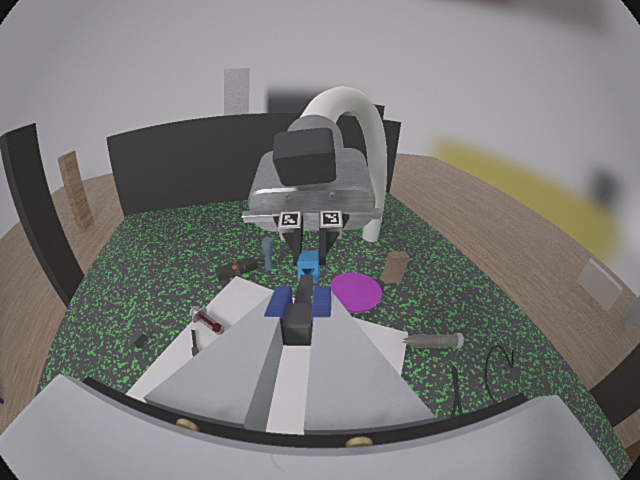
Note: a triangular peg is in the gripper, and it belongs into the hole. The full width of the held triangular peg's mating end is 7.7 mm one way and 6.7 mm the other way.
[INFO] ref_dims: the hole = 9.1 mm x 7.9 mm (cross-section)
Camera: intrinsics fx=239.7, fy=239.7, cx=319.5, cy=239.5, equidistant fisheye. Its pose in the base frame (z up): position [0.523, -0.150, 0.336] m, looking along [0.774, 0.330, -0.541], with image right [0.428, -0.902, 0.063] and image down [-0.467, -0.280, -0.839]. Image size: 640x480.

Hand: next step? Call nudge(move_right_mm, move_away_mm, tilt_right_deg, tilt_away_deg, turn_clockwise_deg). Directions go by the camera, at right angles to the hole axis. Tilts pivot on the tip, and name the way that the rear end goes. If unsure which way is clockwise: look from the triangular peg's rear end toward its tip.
nudge(0.0, 0.0, 0, 1, 0)
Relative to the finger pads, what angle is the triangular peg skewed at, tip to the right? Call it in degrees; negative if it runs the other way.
0
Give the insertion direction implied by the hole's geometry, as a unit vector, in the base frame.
[0.87, 0.37, -0.32]
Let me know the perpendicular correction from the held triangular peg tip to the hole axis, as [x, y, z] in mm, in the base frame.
[0.0, 0.0, 0.0]
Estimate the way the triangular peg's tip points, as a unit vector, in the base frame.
[0.87, 0.37, -0.33]
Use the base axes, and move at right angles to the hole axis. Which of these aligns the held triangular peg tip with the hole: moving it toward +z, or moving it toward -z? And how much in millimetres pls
0.0 mm
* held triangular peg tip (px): [307, 277]
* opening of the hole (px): [308, 272]
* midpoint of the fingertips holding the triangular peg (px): [303, 298]
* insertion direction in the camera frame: [0.02, -0.25, 0.97]
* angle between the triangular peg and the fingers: 1 deg
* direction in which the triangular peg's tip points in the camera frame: [0.02, -0.24, 0.97]
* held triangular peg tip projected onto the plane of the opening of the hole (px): [308, 272]
